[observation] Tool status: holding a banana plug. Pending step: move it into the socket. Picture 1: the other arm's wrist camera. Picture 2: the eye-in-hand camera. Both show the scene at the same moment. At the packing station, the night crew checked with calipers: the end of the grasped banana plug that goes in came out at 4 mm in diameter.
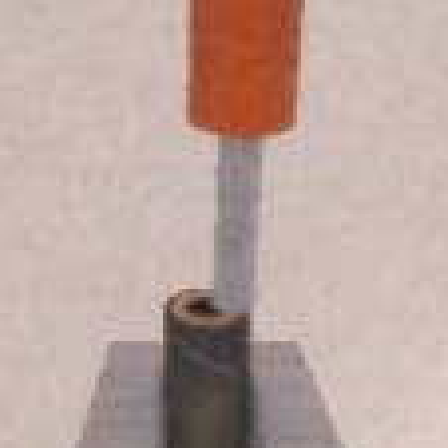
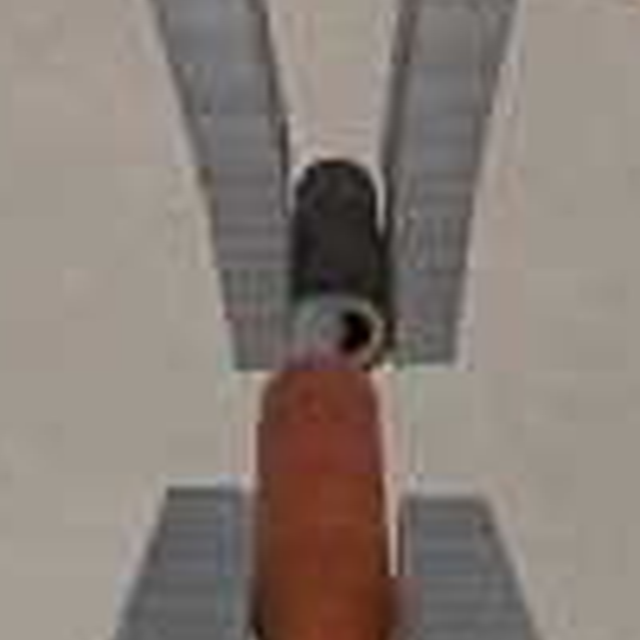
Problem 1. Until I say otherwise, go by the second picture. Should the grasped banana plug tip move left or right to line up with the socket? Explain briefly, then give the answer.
Tip at (317, 315), socket at (345, 332)
Gap along the axis ≈ 0.9 mm
Pushed straight in, it lands at (317, 311)
Its miss has a component of 26.5 px left
Scale that way ≈ 11.67 px/mm
Offset = 26.5 / 11.67 = 2.3 mm
So: Right
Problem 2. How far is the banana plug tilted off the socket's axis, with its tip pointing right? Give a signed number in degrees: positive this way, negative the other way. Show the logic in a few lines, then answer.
Tip at (317, 315)
50 mm back along its center line: (321, 632)
If it were straight, that would be at (331, 629)
The difference has a component of 9.9 px left
At about 15.58 px/mm, that's 9.9 / 15.58 = 0.6 mm
Its rear end leans asin(0.6 / 50) = 1° that way, so its tip points right
So: 1
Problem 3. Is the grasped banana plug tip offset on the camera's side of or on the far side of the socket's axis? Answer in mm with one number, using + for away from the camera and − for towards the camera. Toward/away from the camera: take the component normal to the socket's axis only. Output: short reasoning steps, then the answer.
The second picture: tip at (317, 315), socket at (345, 332)
The first picture: tip at (233, 309), socket at (207, 308)
Let g be the gap along the axis, d the offset away from the second picture's camera, and s the offset to the right in the second picture
s ≈ -2.3 mm
In the second picture it looks -1.6 mm out along the axis: 0.41 g + 0.91 d + 0.01 s = -1.6
In the first picture it looks -0.1 mm out along the axis: 0.9 g + 0.44 d - 0.03 s = -0.1
Solving: g = 0.8 mm, d = -2.1 mm
So: -2.1
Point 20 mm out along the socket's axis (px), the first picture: (211, 99)
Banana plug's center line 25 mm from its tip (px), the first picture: (245, 36)
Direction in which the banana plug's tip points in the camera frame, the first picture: [-0.02, 0.85, 0.53]
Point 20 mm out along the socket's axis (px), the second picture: (352, 438)
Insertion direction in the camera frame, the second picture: [0.00, -0.51, 0.86]
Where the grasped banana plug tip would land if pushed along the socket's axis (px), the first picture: (233, 317)
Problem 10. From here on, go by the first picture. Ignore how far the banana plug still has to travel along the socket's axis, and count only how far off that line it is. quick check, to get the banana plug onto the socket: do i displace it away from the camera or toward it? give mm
away from the camera, 1.9 mm
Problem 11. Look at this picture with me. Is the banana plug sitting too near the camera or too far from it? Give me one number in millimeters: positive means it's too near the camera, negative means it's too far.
+1.9 mm
